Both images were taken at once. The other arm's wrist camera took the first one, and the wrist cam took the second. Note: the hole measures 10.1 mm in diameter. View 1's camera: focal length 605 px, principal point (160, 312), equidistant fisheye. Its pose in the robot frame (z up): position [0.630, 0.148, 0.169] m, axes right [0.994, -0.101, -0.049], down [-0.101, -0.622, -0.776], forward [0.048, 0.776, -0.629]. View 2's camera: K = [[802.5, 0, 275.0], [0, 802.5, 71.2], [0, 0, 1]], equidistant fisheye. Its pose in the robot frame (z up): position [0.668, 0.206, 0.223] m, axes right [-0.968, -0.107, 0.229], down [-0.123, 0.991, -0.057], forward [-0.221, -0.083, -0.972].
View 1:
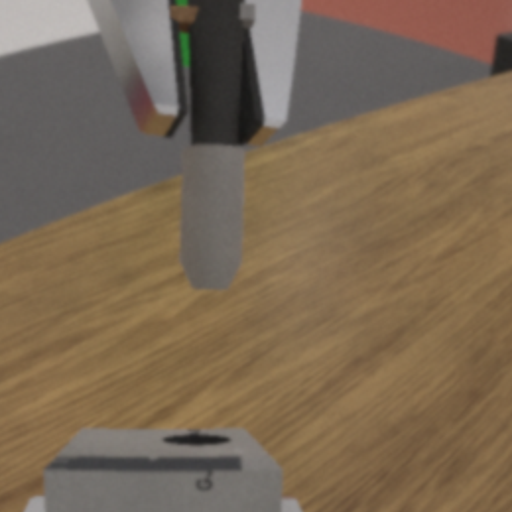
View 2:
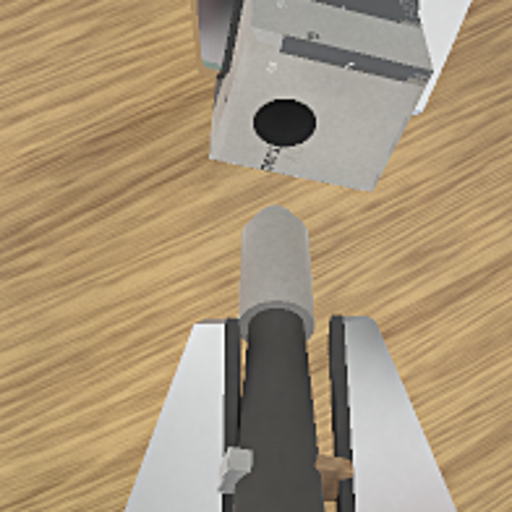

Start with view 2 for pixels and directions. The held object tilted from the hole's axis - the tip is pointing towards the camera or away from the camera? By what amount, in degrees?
away, 8°
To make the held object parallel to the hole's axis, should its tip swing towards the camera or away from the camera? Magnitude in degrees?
towards, 8°
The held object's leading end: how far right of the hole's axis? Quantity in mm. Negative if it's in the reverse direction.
-2
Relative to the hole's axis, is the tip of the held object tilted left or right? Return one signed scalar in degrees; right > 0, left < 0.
-1
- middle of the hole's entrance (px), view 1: (196, 439)
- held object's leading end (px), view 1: (209, 288)
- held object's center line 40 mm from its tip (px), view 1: (215, 24)
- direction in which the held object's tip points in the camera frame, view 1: [-0.03, 1.00, 0.09]
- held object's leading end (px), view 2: (274, 219)
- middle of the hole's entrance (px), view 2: (284, 123)
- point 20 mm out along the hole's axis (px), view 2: (286, 215)
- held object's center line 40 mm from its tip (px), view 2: (278, 467)
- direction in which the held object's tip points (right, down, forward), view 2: [-0.01, -0.48, 0.88]
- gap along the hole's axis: 22 mm
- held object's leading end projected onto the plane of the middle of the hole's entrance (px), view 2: (274, 117)
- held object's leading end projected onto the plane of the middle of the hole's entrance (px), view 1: (209, 440)
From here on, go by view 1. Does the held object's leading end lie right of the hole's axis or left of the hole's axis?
right
